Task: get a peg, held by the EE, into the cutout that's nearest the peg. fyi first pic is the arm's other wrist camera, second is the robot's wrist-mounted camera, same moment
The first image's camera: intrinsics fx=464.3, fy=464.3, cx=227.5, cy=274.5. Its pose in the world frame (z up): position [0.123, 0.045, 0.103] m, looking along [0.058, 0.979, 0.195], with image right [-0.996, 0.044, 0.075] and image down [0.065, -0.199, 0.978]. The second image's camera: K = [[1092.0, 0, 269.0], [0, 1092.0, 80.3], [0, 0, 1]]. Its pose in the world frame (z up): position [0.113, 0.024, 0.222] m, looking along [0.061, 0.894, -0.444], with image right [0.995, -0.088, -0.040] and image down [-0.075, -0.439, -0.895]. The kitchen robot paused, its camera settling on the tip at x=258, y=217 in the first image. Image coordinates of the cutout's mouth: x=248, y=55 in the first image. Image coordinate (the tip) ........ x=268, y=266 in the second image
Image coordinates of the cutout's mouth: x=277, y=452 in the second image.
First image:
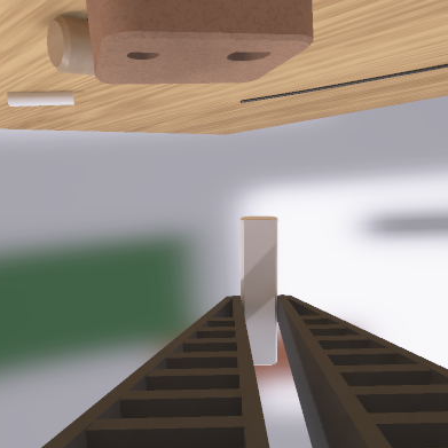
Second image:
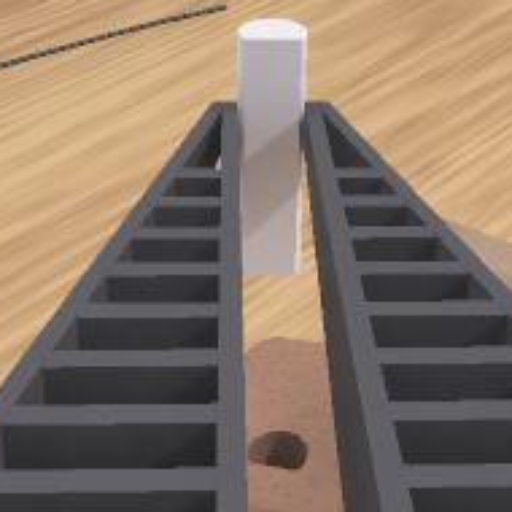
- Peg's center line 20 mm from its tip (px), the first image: x=259, y=287
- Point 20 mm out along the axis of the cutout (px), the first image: x=253, y=136
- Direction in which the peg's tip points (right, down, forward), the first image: [-0.02, -0.97, -0.23]
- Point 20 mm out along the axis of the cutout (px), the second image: x=273, y=367
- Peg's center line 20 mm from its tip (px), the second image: x=270, y=161
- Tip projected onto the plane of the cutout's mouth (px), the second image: x=277, y=452
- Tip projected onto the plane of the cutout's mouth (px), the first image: x=248, y=55
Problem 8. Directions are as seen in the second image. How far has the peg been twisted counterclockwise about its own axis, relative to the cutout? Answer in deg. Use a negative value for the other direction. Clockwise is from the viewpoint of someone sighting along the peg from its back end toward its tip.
17.6
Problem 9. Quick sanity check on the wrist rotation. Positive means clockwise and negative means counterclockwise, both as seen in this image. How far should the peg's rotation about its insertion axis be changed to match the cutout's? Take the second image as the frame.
17.6°
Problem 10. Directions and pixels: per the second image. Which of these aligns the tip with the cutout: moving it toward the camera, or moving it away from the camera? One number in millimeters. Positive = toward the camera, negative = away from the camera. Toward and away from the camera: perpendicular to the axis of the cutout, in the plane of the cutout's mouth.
0
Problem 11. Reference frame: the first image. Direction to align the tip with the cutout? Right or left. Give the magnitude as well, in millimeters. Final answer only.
0 mm
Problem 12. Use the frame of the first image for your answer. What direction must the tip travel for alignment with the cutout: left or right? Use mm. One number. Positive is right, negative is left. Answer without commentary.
0
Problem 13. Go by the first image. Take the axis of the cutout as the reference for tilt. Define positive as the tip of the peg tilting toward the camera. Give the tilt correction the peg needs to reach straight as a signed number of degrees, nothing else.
-1.9
